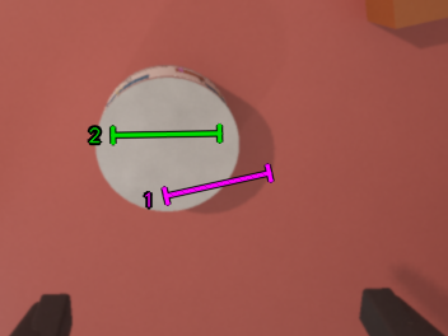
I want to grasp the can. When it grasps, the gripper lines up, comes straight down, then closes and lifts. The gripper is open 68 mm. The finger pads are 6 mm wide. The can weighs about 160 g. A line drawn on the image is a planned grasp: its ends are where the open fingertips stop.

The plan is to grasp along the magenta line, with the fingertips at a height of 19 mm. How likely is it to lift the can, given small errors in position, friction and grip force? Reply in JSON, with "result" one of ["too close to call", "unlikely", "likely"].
{"result": "unlikely"}
